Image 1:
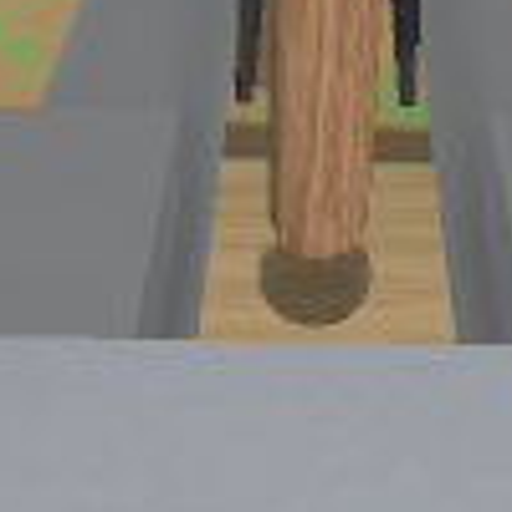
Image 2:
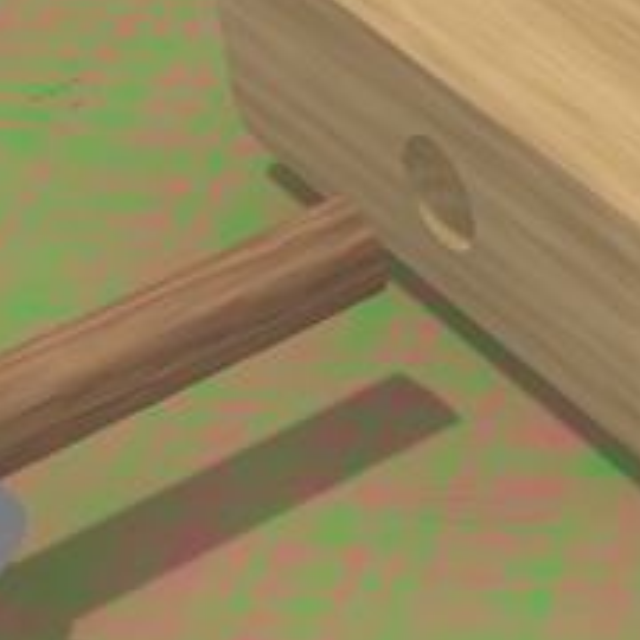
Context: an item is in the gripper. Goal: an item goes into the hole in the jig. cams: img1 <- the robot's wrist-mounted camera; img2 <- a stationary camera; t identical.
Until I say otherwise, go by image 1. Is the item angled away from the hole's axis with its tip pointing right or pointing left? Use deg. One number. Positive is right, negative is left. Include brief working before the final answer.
Tip at (318, 212)
30 mm back along its center line: (322, 93)
If it were straight, that would be at (328, 95)
The difference has a component of 6.3 px left
At about 7.63 px/mm, that's 6.3 / 7.63 = 0.8 mm
Its rear end leans asin(0.8 / 30) = 2° that way, so its tip points right
=> 2
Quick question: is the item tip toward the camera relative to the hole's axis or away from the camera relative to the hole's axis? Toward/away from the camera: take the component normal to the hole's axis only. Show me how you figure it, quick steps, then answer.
Image 1: tip at (318, 212), hole at (314, 272)
Image 2: tip at (358, 244), hole at (438, 193)
Let g be the gap along the axis, d the offset away from image 1's camera, and s the offset to the right in image 1
s ≈ -0.1 mm
In image 1 it looks 8.2 mm out along the axis: 0.46 g + 0.89 d = 8.2
In image 2 it looks 12.6 mm out along the axis: 0.91 g + 0.27 d + 0.3 s = 12.6
Solving: g = 13.2 mm, d = 2.4 mm
=> away
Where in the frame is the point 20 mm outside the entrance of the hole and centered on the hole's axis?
(320, 202)
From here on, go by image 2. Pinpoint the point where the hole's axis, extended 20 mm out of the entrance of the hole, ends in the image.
(311, 249)
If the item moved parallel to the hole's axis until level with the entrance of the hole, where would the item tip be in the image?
(440, 207)
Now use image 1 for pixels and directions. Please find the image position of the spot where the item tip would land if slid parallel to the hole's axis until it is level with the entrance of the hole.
(314, 257)
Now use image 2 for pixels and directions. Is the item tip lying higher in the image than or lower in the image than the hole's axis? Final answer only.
lower
